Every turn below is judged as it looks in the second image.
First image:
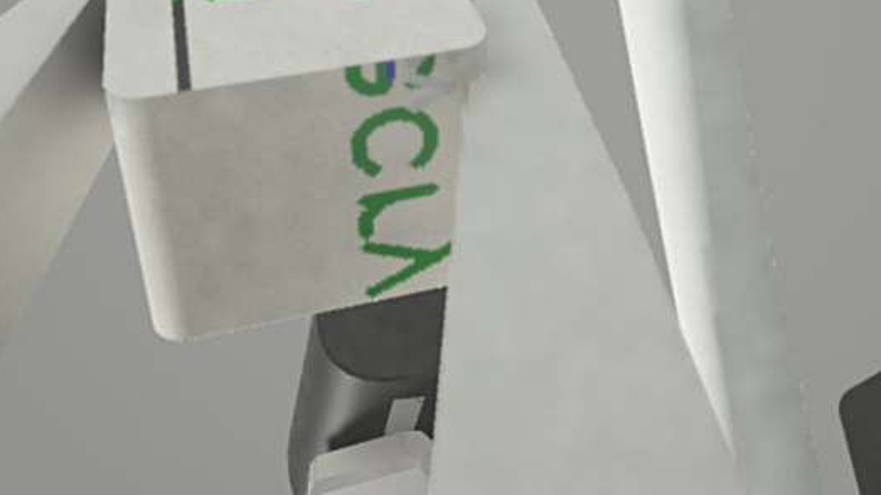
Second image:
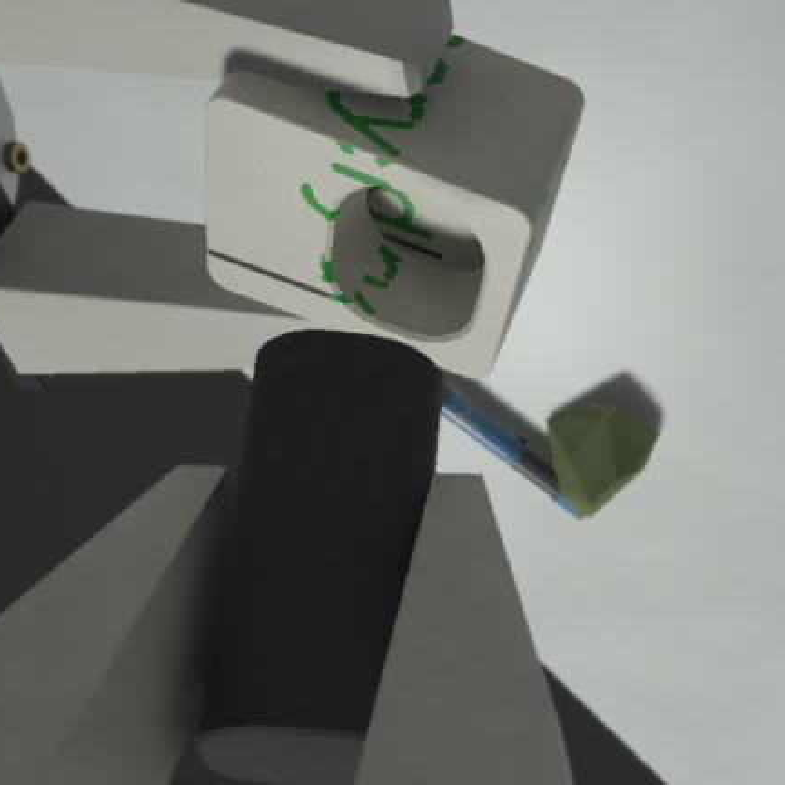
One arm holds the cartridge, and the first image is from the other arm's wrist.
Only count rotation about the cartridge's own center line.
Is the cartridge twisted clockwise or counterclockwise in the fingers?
Clockwise

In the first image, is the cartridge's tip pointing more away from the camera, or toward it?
Toward

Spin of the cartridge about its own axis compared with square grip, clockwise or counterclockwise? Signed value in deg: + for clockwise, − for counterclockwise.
9.8
